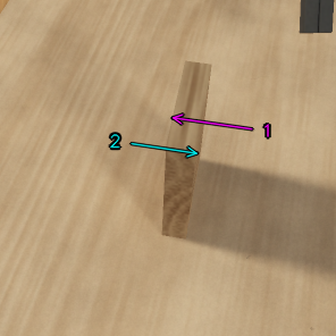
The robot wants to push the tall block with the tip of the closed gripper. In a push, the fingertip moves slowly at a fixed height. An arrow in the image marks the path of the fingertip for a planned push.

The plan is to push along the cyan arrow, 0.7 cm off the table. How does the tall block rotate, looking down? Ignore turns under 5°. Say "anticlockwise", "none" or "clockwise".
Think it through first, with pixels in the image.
The push goes from (131, 143) to (196, 153).
In the image, it goes mostly right.
The center of mass is at (185, 153). Projected to the push's height, it's at (182, 187).
The push's line passes above the center of mass.
Pushing right, above the center of mass, turns it clockwise.
Answer: clockwise
